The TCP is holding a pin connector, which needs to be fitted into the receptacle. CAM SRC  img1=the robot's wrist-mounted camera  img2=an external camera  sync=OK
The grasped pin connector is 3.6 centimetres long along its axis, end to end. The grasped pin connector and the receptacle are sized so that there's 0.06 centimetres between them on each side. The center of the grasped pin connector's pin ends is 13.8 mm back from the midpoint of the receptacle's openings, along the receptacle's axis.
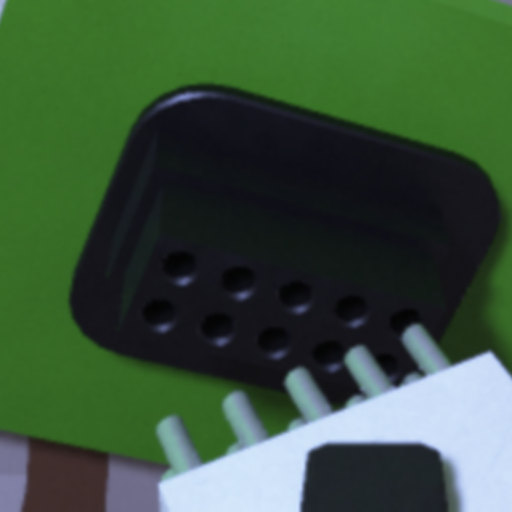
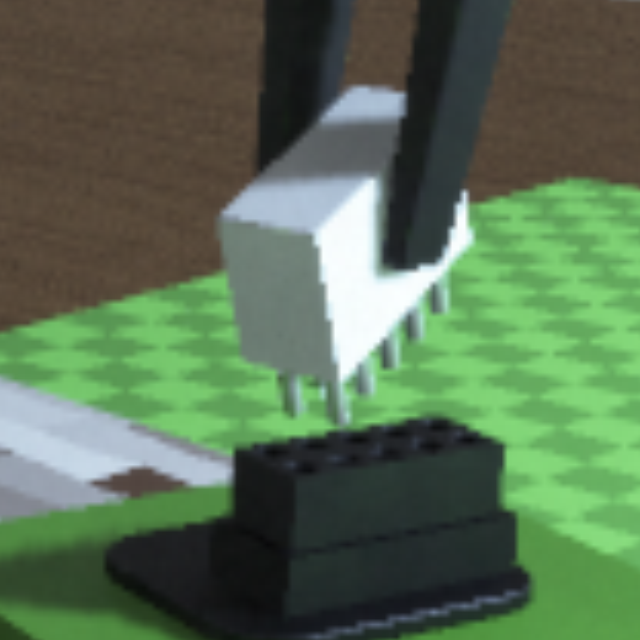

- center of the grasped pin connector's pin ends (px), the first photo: (297, 403)
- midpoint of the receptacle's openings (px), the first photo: (284, 320)
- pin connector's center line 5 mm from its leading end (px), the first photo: (314, 433)
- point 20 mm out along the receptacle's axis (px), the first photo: (292, 440)
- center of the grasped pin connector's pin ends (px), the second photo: (368, 358)
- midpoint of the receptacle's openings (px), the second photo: (370, 445)
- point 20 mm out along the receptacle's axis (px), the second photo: (377, 319)
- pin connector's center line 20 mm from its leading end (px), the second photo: (350, 248)
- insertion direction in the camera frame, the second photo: [-0.04, 0.99, 0.15]
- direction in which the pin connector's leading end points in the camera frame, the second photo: [0.17, 0.89, 0.42]
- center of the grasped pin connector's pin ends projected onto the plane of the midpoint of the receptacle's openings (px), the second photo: (363, 445)
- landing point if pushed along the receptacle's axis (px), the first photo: (292, 323)

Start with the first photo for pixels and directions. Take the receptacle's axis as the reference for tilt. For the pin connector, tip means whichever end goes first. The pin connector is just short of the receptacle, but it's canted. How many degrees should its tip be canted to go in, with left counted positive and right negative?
-20.6°

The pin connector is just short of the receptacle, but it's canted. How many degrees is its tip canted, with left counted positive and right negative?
+20.6°

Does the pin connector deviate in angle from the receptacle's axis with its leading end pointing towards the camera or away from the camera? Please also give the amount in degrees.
1.4° towards

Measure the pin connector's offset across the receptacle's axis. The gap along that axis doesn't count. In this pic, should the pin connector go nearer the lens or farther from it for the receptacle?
Nearer

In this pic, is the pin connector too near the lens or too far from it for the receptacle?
Too far

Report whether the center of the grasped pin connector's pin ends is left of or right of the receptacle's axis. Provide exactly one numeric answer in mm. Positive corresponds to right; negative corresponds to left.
0.9

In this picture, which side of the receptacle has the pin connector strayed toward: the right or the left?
It has strayed toward the right.

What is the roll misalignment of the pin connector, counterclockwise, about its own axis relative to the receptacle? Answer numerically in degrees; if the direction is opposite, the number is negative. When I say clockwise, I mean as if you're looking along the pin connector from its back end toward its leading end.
22.5
